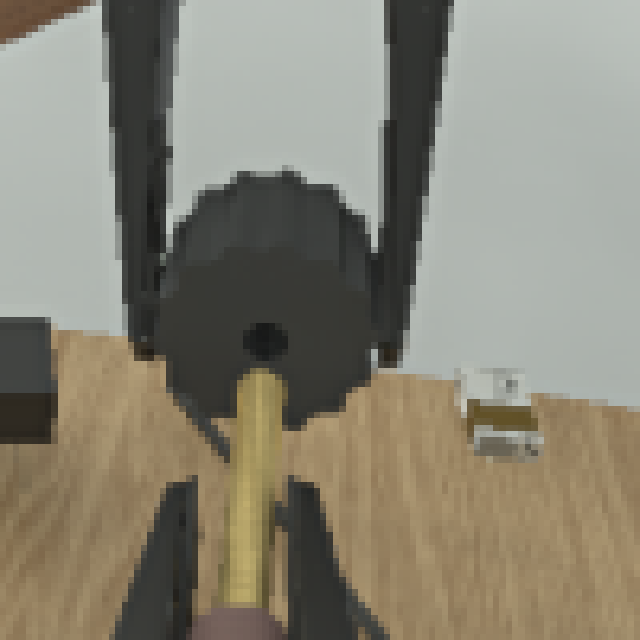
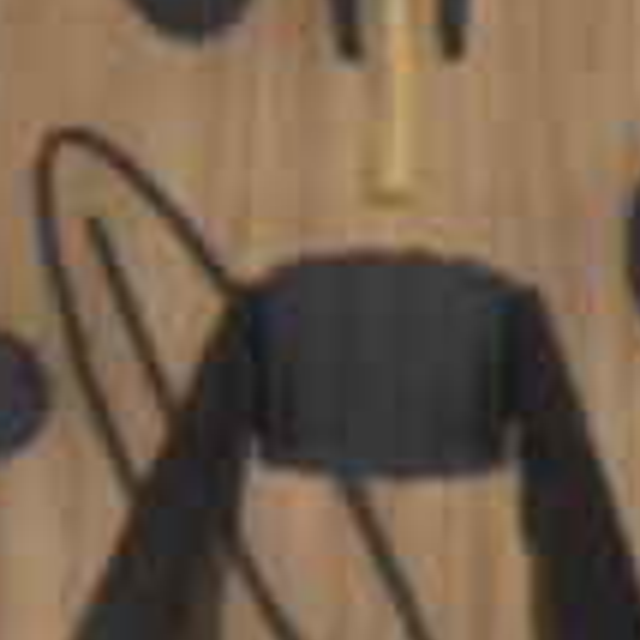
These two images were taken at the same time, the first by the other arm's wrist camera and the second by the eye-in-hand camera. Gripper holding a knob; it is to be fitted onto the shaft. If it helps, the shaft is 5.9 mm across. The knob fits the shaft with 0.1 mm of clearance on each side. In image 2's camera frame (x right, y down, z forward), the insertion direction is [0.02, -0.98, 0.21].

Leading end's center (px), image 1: (265, 341)
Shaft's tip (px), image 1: (261, 389)
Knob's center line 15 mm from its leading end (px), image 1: (270, 286)
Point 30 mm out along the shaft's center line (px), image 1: (271, 274)
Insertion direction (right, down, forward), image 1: [-0.04, 0.66, -0.75]
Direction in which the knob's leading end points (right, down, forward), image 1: [-0.04, 0.66, -0.75]
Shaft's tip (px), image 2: (388, 197)
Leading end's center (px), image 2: (387, 284)
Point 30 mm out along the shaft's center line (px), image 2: (384, 433)
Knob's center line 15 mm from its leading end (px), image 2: (384, 404)
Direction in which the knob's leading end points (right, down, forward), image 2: [0.02, -0.98, 0.21]
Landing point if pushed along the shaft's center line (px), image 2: (388, 197)
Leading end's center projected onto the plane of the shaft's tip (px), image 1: (261, 389)
